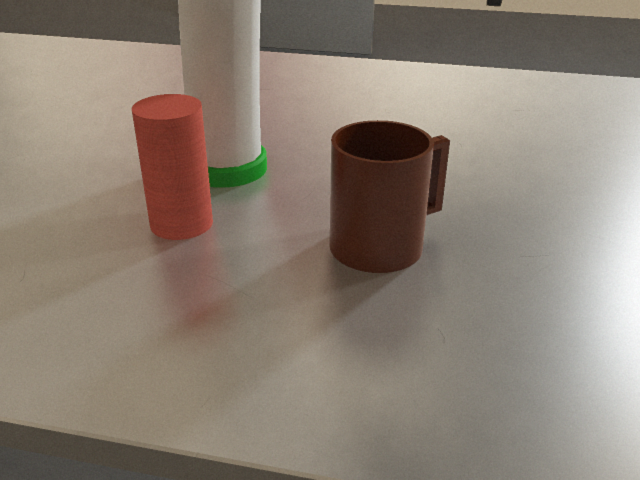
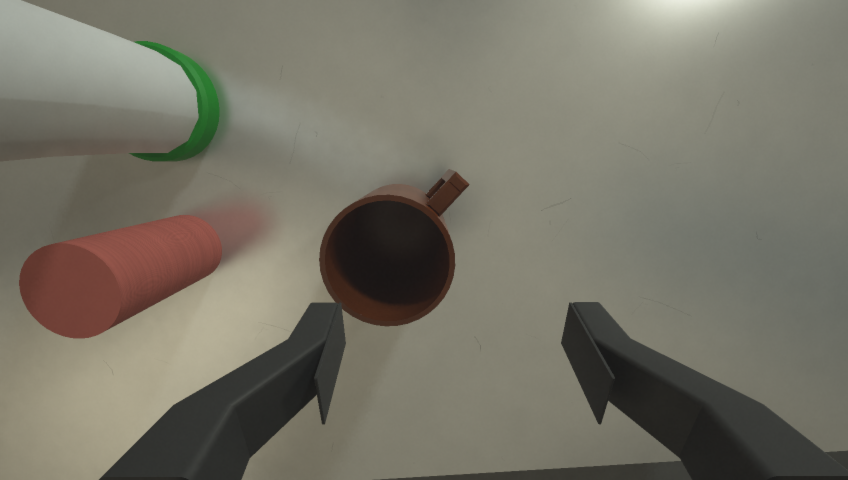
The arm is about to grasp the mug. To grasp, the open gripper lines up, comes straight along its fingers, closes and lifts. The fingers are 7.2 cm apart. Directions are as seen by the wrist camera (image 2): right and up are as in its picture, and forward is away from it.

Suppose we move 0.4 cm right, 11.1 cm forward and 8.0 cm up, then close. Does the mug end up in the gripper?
No

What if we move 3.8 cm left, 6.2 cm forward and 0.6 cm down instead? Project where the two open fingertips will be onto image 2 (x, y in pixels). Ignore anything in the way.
(292, 309) and (440, 308)

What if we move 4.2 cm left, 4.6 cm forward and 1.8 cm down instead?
(270, 341) and (432, 341)

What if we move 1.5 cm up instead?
(343, 277) and (564, 276)

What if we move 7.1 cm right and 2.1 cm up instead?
(562, 259) and (783, 259)

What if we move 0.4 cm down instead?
(343, 335) and (564, 335)

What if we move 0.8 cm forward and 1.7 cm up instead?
(348, 270) and (556, 270)

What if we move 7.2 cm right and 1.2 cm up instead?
(564, 288) and (785, 287)

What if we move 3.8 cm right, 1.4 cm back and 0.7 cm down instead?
(463, 357) and (712, 357)
